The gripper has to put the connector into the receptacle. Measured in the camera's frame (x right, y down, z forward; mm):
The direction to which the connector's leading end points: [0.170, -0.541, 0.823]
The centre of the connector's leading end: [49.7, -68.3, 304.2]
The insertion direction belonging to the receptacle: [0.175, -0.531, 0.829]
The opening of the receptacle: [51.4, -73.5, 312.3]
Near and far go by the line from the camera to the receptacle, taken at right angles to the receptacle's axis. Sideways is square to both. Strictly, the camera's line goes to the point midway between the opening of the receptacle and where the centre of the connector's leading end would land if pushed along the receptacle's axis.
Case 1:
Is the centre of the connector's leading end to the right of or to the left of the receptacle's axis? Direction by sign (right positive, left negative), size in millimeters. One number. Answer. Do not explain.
0.1

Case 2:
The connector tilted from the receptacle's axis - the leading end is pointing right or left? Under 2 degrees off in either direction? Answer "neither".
neither

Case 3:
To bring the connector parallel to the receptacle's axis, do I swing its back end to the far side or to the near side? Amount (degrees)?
1 degree to the near side
